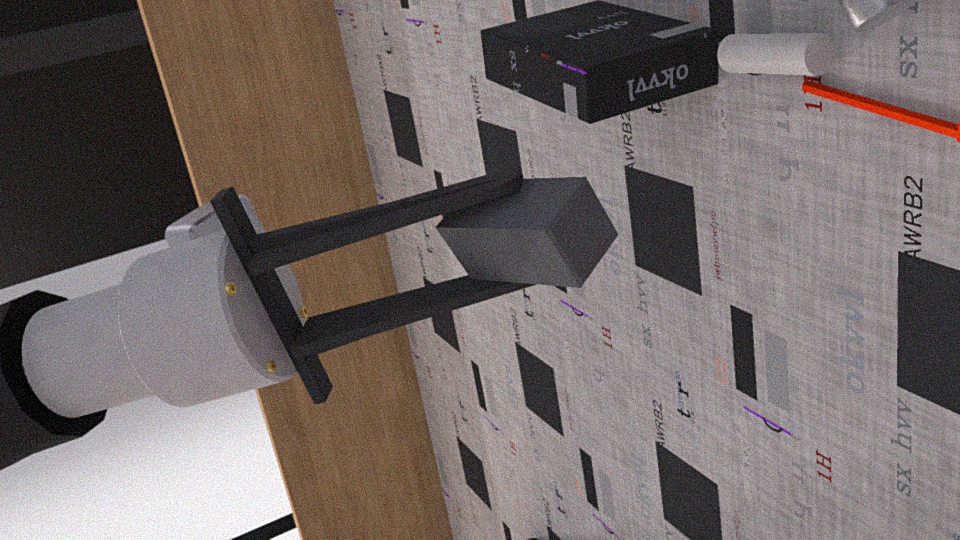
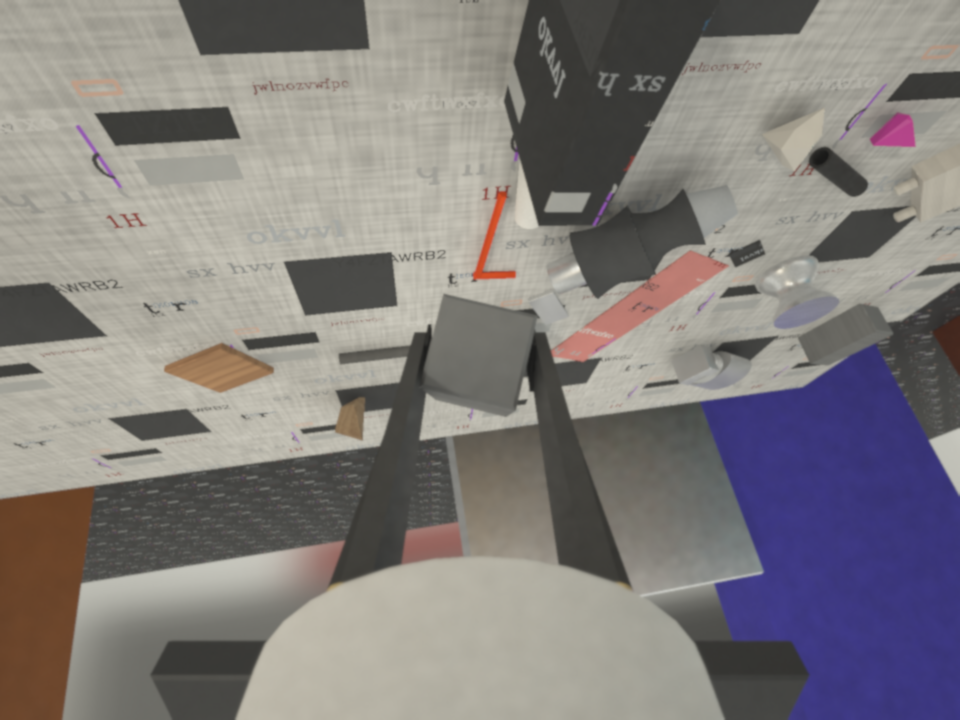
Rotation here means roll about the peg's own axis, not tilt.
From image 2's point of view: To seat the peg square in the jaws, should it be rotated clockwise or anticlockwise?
anticlockwise

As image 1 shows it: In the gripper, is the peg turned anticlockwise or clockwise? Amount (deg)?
anticlockwise, 14°

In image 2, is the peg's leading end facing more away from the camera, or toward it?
away

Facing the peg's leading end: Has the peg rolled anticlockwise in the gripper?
yes

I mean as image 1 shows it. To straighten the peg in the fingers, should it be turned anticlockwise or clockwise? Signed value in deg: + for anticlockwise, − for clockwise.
-14
